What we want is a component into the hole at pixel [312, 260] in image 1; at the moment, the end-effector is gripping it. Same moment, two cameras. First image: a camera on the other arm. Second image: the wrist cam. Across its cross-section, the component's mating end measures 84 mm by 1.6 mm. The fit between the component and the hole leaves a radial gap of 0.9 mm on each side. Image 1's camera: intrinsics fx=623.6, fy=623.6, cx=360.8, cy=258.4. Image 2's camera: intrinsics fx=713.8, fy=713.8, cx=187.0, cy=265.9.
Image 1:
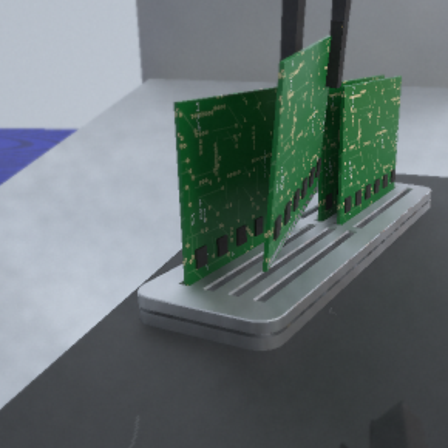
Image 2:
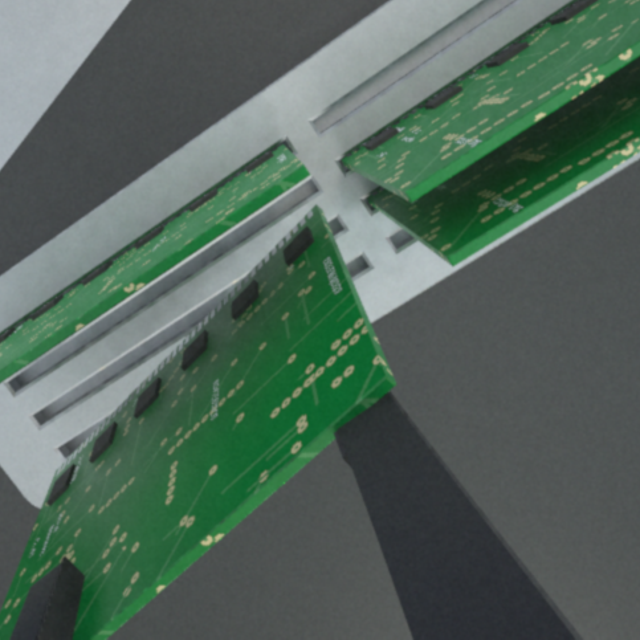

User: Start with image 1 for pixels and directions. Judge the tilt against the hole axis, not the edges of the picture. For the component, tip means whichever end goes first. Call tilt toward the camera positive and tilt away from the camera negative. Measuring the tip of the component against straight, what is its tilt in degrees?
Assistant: -6°
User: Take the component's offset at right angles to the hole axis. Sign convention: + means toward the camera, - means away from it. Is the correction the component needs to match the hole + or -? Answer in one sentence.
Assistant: The correction is +.
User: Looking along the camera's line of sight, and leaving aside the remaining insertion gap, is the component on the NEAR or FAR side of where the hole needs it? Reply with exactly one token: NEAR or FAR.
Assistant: FAR
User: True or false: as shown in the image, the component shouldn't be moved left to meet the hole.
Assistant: True
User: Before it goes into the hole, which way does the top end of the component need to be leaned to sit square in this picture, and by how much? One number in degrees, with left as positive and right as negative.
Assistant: 5°
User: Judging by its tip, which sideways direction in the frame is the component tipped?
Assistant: Left
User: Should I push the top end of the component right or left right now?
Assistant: Left
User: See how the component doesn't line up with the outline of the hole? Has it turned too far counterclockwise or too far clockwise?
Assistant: counterclockwise
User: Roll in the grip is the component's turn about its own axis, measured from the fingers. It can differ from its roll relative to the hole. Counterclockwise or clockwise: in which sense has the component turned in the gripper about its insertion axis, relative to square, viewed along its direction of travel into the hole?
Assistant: Counterclockwise
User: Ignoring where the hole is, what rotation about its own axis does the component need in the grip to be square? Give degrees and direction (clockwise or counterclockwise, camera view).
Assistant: 8° clockwise
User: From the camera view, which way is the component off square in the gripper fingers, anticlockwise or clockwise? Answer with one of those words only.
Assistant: anticlockwise
